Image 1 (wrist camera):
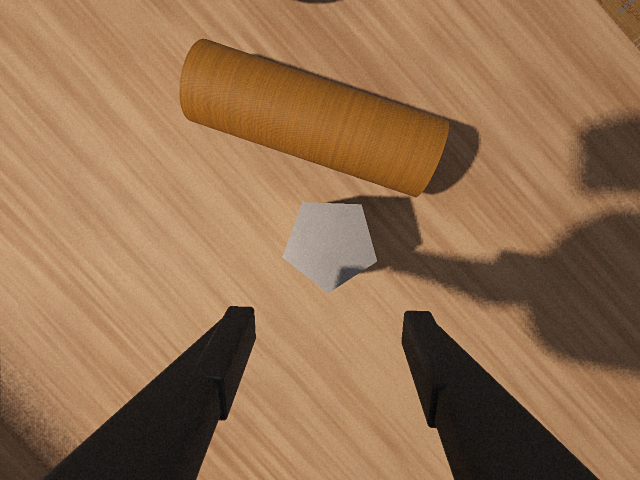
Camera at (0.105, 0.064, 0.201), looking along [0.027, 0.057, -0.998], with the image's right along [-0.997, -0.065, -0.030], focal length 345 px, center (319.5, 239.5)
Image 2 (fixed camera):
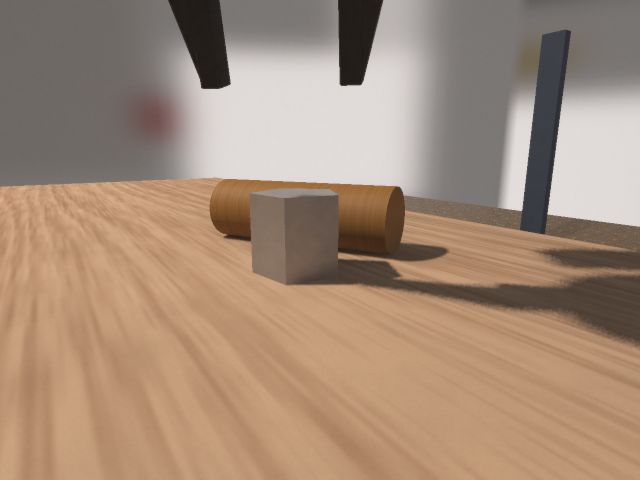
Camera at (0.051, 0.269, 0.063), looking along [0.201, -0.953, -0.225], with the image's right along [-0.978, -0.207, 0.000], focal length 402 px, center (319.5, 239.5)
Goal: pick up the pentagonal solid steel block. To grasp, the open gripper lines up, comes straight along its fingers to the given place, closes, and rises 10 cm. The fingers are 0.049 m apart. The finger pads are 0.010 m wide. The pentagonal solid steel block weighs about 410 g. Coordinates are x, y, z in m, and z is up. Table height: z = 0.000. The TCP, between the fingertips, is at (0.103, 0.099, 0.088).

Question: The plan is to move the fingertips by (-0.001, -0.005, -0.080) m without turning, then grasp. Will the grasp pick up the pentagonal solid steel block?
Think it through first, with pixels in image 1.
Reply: Open fingertips: (288, 272) and (375, 274)
Their height above the table: 0.008 m
Way in: clear.
The fingers overlap it by 0.033 m from their tips.
They meet a corner or a slope.
That's too steep for friction to hold.
Answer: No
